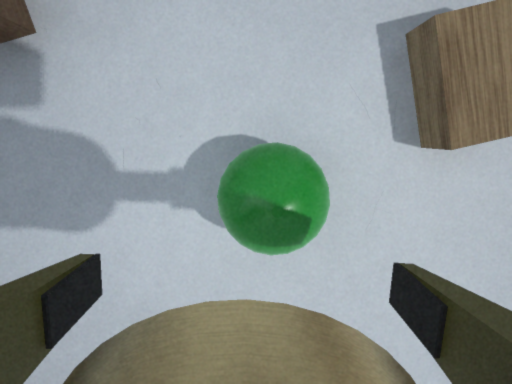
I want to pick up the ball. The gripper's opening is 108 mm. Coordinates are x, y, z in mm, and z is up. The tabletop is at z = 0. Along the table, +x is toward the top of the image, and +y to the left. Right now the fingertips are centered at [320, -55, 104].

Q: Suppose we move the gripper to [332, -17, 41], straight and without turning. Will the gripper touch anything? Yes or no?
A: Yes

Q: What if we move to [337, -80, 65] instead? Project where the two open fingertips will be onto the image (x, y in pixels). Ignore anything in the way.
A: [188, 206] and [408, 213]

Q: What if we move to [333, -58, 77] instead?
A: [134, 221] and [373, 228]

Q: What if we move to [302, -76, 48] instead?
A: [188, 261] and [381, 266]

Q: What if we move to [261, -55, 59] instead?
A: [149, 340] and [347, 345]

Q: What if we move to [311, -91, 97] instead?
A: [203, 288] and [468, 295]

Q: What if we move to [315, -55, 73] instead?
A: [133, 255] and [361, 262]

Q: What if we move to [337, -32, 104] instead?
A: [32, 231] and [329, 240]

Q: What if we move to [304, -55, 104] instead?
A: [105, 314] and [387, 321]
